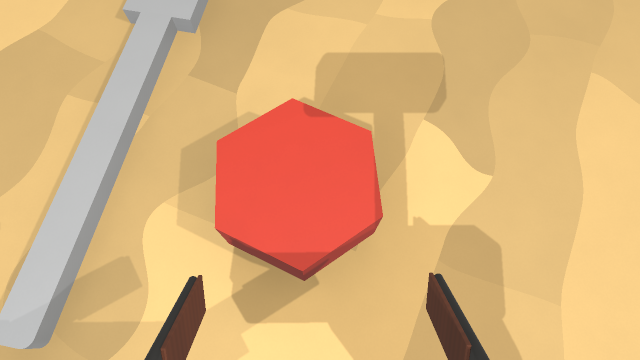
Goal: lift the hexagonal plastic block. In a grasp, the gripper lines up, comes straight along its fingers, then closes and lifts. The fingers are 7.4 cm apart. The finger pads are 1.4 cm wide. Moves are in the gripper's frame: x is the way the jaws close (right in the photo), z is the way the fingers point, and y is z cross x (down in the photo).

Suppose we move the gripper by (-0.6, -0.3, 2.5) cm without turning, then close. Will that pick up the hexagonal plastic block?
No.
